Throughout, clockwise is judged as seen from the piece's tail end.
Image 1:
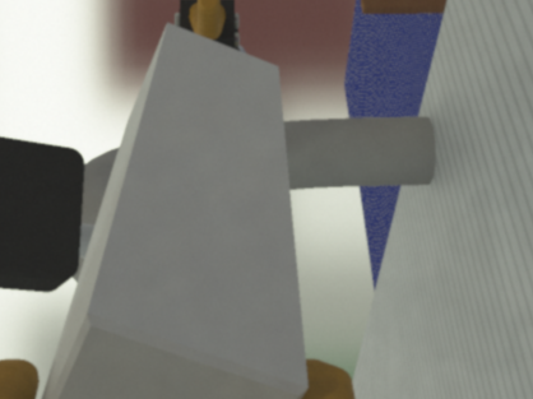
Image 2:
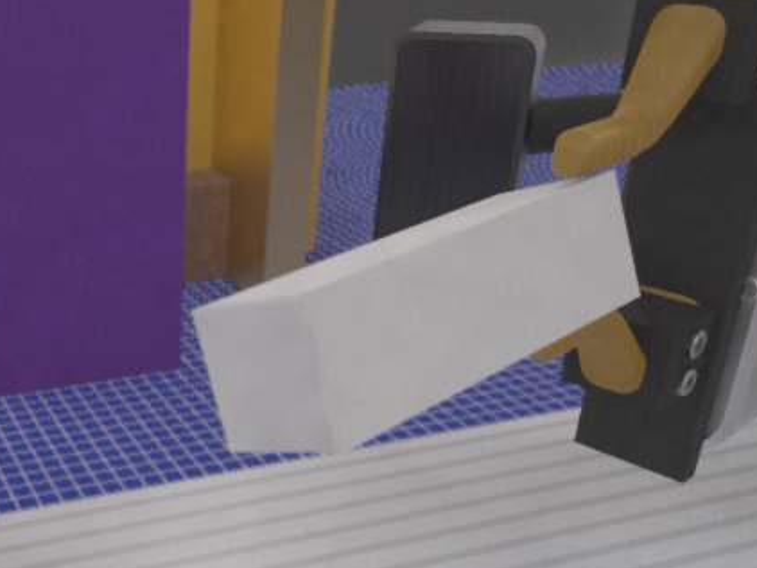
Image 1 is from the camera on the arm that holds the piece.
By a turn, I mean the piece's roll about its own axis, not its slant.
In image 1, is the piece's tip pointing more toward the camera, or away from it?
Away

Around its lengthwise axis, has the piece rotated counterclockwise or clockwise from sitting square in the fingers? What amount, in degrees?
Clockwise, 23°

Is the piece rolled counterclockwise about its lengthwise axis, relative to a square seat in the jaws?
No
